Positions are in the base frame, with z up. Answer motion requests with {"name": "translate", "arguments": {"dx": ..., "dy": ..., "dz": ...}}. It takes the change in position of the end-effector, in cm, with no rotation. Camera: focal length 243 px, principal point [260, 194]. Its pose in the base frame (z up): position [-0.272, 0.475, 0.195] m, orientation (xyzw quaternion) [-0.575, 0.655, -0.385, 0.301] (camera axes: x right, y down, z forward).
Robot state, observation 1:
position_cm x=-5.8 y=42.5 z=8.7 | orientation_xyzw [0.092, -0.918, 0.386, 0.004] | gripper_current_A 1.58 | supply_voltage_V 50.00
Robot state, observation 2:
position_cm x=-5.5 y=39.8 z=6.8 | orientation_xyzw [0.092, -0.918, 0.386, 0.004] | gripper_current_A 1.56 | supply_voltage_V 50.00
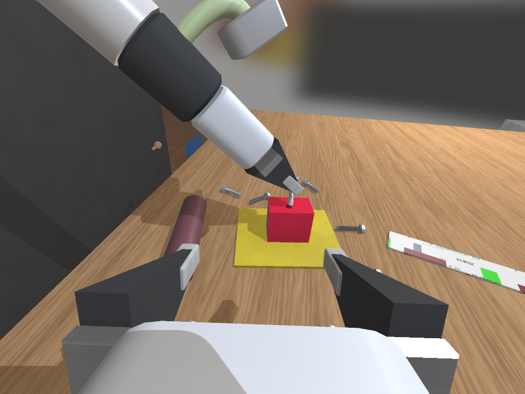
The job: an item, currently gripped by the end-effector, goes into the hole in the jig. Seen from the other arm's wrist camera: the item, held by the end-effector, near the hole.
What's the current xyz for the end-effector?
x=-5.5 y=39.8 z=6.8
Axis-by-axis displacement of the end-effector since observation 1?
x=0.3 y=-2.7 z=-1.9
